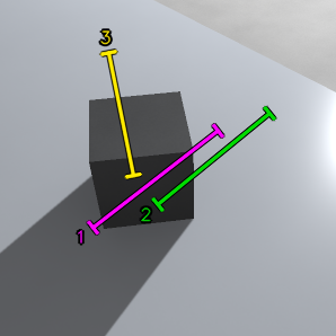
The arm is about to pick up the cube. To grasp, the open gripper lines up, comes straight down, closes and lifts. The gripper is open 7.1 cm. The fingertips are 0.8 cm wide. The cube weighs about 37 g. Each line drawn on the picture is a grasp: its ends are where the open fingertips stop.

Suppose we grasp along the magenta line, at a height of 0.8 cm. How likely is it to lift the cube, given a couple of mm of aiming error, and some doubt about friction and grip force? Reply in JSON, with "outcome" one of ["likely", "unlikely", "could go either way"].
{"outcome": "likely"}
